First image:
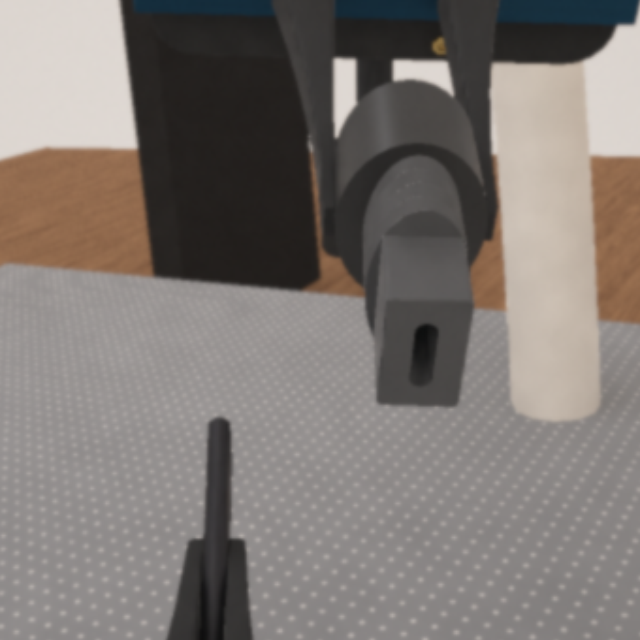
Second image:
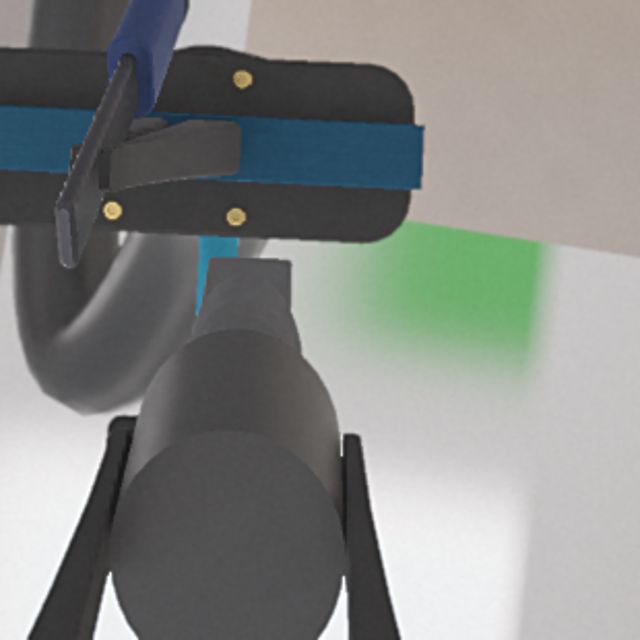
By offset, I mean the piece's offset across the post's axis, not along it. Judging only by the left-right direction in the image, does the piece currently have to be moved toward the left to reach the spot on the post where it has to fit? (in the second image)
Yes
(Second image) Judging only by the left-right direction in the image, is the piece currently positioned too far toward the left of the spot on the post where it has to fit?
No
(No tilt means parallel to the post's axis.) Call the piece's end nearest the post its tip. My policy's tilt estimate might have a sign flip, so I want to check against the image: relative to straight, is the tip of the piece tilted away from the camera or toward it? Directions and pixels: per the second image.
The tip is tilted away from the camera.
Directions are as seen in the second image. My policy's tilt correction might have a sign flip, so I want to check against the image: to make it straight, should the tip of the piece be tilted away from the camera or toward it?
The tip should be tilted toward the camera.
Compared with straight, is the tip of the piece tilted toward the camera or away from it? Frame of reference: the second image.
The tip is tilted 10° away from the camera.
